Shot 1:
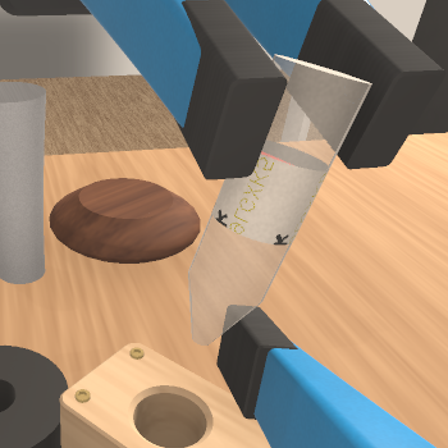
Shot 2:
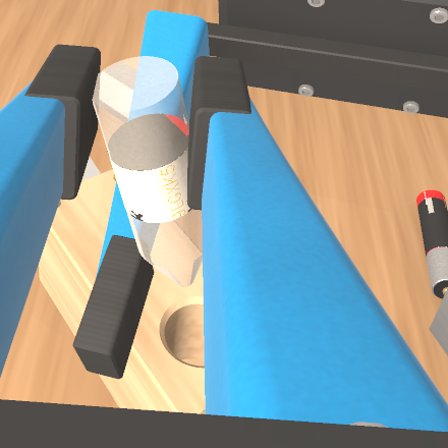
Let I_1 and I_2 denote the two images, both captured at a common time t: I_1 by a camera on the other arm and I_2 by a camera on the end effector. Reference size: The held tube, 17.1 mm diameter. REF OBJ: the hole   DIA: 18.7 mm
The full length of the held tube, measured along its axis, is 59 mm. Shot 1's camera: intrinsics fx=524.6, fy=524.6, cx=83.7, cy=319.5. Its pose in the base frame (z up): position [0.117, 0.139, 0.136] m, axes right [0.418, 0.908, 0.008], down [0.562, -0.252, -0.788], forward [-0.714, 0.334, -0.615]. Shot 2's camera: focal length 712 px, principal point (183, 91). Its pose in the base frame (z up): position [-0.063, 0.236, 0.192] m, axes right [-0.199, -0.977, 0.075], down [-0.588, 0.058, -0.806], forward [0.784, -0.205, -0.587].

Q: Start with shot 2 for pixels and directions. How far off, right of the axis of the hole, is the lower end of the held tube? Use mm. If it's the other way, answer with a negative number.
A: -5.4
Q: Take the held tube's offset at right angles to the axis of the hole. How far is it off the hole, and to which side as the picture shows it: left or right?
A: 5.4 mm to the left
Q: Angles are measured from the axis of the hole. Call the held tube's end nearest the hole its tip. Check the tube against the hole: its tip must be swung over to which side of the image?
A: Left
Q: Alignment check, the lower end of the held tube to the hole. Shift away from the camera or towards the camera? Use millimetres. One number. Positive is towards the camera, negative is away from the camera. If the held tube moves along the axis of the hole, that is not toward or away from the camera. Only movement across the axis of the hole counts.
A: -2.7
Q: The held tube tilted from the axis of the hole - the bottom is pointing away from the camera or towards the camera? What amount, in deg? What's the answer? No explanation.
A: away, 3°
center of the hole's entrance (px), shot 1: (170, 415)
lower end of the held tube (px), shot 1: (200, 340)
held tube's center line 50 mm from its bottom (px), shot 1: (297, 123)
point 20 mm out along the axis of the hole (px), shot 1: (179, 357)
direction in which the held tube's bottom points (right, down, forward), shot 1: [-0.24, 0.81, 0.54]
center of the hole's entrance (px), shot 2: (200, 330)
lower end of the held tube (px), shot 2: (185, 279)
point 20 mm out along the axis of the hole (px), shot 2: (208, 280)
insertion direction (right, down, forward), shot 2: [-0.07, 0.81, 0.59]
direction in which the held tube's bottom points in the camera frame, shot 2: [0.17, 0.78, 0.60]
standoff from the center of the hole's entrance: 22.4 mm
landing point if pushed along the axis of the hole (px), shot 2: (178, 336)
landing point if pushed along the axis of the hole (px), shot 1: (188, 406)
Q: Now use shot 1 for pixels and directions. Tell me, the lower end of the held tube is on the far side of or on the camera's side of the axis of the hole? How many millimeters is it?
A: far side, 4.6 mm
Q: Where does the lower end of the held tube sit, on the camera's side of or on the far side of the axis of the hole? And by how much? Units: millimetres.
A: far side, 4.6 mm
